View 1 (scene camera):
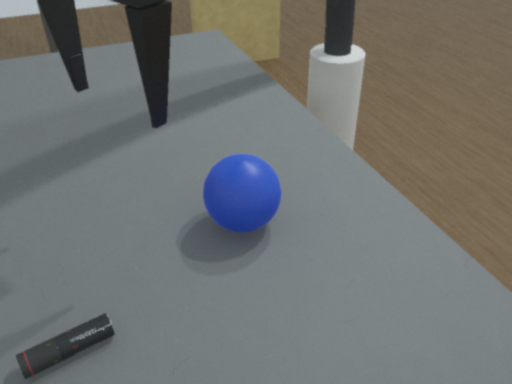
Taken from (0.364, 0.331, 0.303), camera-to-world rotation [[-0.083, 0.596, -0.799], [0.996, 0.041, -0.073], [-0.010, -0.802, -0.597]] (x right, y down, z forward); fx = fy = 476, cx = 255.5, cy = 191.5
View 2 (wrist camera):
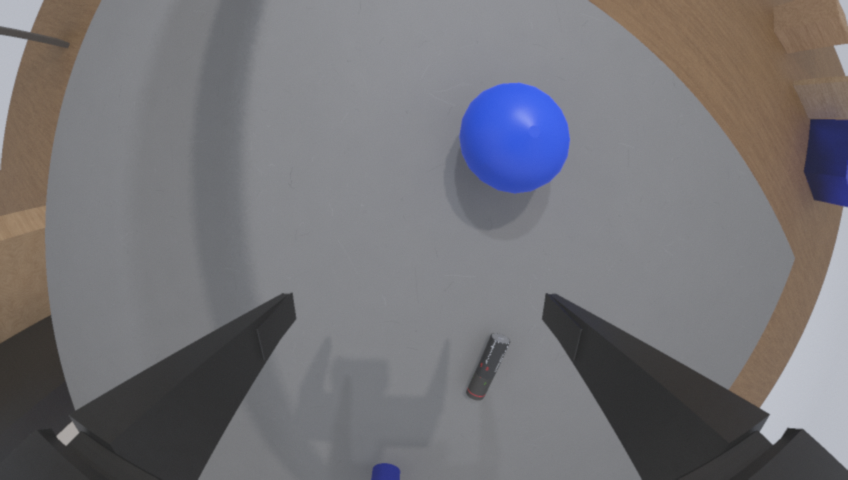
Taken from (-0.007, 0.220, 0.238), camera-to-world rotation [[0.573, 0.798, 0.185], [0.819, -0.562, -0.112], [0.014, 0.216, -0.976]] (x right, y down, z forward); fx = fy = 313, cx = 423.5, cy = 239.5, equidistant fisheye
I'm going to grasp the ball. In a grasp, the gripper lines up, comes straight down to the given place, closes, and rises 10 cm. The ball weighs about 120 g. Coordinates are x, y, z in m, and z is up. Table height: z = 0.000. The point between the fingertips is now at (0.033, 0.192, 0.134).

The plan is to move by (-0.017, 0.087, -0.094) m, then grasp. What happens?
It's held firmly, and lifts cleanly.

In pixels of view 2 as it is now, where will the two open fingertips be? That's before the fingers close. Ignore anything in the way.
(441, 147) and (579, 155)
